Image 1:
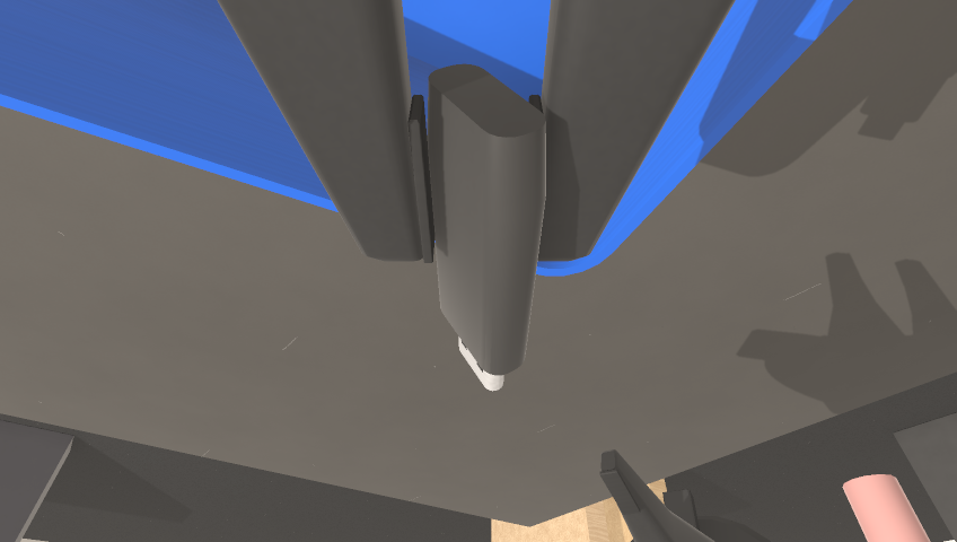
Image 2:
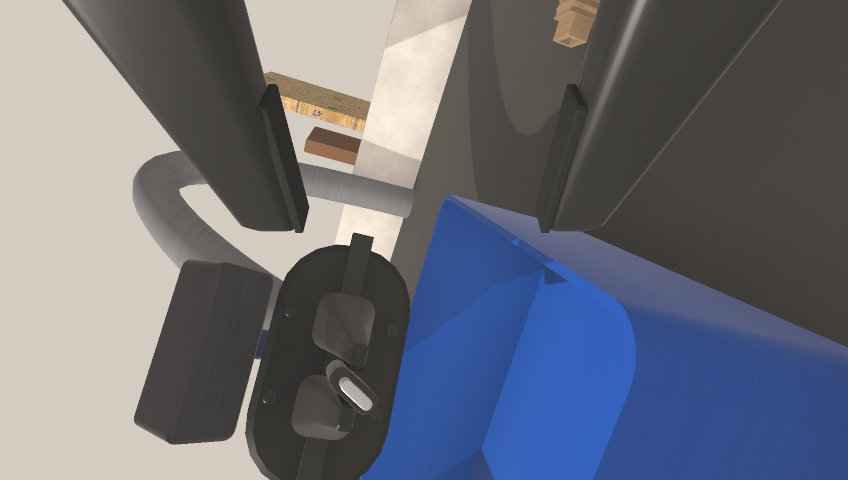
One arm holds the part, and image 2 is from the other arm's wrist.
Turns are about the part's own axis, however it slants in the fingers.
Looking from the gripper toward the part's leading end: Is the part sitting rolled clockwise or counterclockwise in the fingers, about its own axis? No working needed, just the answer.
Counterclockwise
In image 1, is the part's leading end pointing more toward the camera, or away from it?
Away
